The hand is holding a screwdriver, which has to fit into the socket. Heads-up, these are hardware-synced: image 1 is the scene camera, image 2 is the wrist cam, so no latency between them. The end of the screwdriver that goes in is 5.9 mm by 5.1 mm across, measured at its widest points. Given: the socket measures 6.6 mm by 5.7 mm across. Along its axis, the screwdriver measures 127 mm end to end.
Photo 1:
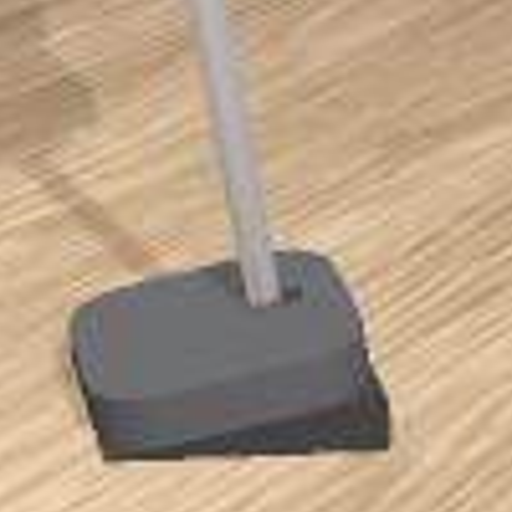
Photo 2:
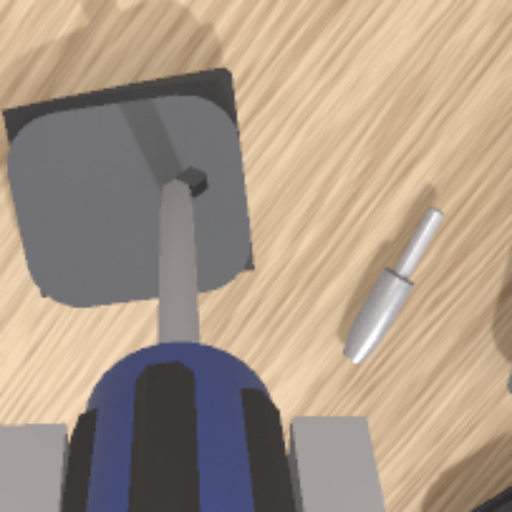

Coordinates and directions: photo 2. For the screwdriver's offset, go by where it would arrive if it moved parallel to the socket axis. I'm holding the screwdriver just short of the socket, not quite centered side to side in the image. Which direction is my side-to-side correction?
Rightward.
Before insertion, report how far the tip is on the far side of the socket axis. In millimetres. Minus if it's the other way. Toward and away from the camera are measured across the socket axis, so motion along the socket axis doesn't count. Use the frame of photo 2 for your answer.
+1.6
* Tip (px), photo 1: (264, 298)
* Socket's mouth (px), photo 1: (283, 296)
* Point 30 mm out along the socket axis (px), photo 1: (251, 129)
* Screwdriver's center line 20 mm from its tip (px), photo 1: (242, 188)
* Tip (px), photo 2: (176, 192)
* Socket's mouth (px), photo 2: (192, 182)
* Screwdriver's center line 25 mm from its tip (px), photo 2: (177, 238)
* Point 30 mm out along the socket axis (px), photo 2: (195, 238)
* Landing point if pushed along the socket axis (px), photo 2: (176, 190)
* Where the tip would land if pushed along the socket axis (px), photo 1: (265, 304)
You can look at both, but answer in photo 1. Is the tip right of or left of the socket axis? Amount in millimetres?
3.1 mm left
